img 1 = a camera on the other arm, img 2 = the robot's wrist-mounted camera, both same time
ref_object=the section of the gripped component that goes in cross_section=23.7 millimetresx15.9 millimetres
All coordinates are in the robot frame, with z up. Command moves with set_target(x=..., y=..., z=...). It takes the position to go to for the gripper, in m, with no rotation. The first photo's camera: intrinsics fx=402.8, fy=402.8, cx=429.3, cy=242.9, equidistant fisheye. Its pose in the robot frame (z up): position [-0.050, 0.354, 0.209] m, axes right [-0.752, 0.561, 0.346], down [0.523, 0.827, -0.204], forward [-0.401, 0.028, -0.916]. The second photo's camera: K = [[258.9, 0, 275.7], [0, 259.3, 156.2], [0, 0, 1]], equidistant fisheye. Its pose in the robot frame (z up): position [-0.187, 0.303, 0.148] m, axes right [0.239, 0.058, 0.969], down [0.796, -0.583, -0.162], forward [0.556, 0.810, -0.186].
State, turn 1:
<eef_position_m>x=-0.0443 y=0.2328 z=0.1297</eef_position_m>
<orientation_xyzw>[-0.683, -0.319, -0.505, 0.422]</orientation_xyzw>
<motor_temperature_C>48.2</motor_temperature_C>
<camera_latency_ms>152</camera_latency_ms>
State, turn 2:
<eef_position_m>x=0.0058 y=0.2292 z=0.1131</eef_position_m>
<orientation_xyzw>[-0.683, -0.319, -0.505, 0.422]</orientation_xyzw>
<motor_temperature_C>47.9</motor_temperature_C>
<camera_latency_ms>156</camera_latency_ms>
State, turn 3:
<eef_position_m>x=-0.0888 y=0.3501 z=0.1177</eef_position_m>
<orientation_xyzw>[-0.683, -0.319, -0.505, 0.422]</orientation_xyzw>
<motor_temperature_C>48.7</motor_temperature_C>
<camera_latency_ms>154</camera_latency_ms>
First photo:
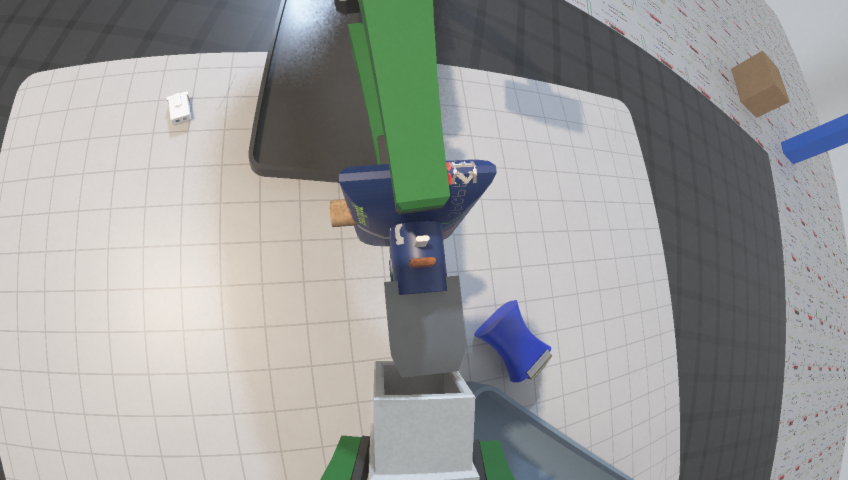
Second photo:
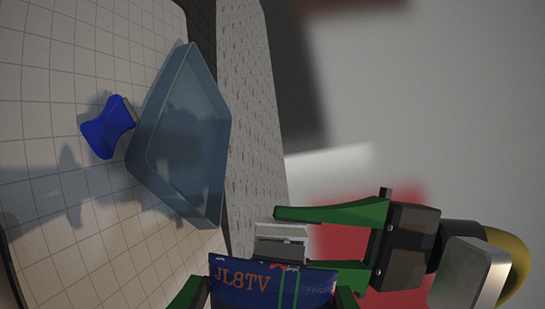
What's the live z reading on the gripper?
0.1177
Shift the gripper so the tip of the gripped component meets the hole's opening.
set_target(x=-0.0866, y=0.3509, z=0.1159)
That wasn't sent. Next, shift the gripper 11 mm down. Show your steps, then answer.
Now at x=-0.0888 y=0.3501 z=0.1177
Move by x=0.0000 y=0.0000 z=-0.0110
x: -0.0888 + 0.0000 = -0.0888
y: 0.3501 + 0.0000 = 0.3501
z: 0.1177 - 0.0110 = 0.1067
Answer: set_target(x=-0.0888, y=0.3501, z=0.1067)
